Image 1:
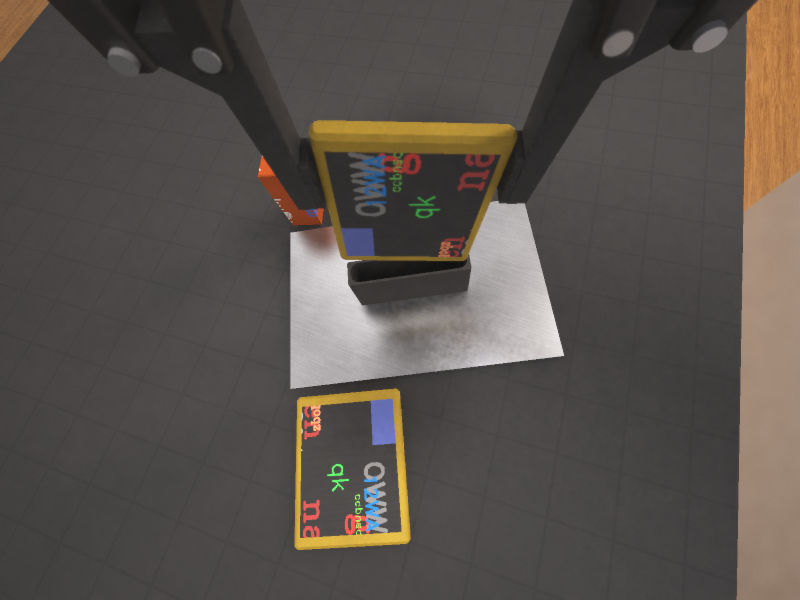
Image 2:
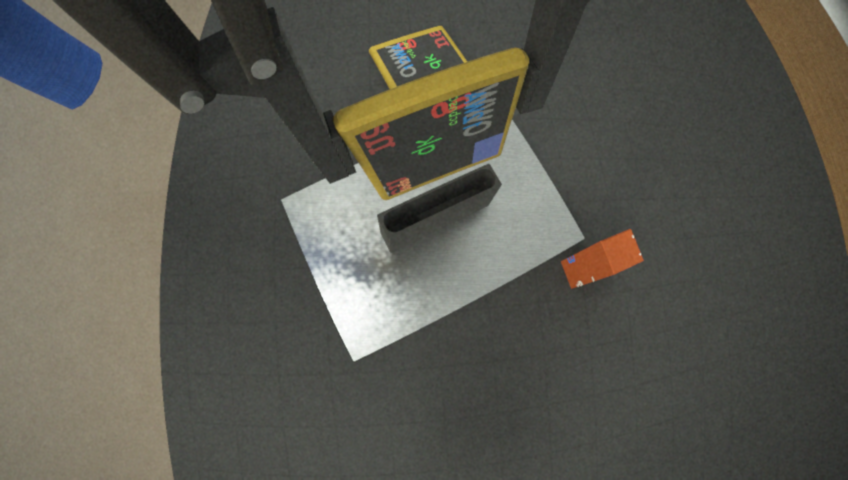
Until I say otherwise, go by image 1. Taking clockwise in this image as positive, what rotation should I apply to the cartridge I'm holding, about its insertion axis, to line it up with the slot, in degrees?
-6°

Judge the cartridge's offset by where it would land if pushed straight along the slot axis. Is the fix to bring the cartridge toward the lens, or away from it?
Away from the lens, 4.9 mm.

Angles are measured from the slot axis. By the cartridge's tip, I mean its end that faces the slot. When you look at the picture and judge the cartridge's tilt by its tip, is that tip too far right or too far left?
The tip is too far left.

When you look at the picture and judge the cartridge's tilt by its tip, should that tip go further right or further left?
The tip should go further right.
